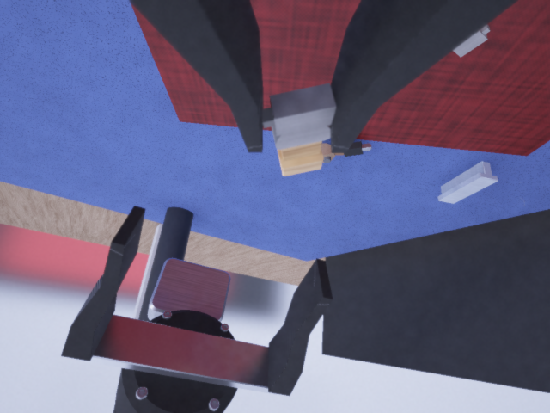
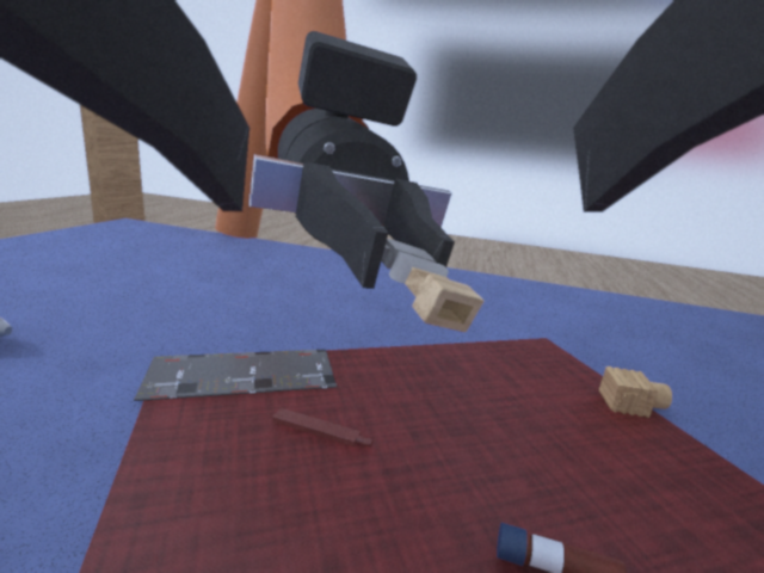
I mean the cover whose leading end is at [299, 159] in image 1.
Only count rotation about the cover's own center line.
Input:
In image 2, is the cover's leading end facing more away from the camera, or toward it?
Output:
Toward

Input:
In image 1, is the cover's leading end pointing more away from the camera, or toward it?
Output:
Away

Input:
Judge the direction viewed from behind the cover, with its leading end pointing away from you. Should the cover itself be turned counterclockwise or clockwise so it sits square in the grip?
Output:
Clockwise
